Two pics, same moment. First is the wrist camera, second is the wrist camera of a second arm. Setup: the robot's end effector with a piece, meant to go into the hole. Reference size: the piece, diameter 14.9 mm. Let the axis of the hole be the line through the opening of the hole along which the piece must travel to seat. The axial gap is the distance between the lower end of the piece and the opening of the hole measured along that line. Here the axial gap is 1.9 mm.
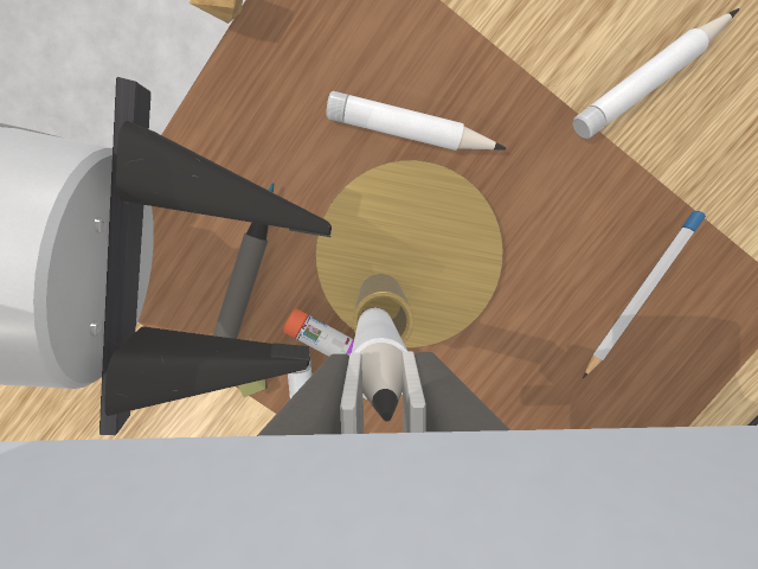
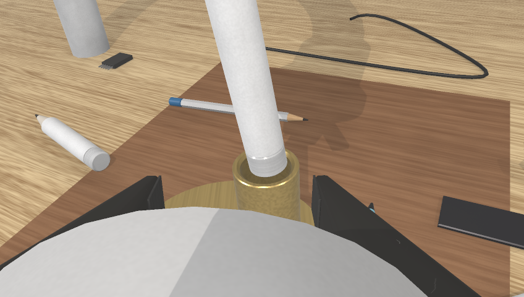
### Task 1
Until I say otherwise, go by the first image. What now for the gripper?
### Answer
Tilt the piece's back end 6° down in the image, pivoting on its leading end. Shift the piece 3.6 mm right. Then slide it straight in.
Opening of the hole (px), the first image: (383, 322)
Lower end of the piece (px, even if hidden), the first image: (375, 324)
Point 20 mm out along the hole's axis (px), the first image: (384, 334)
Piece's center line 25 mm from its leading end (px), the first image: (376, 333)
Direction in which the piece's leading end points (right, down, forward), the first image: [-0.03, -0.03, 1.00]
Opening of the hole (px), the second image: (265, 164)
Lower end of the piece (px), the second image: (268, 166)
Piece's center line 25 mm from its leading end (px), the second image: (256, 112)
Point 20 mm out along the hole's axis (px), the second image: (262, 122)
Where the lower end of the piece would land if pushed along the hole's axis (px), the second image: (269, 169)
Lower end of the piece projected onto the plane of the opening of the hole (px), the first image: (375, 323)
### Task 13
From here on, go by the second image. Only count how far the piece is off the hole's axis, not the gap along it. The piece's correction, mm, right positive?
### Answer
-1.2 mm
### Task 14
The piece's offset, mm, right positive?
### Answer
1.2 mm
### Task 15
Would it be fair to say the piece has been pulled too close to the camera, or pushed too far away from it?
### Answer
pulled
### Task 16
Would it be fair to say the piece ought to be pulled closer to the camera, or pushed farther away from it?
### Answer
pushed
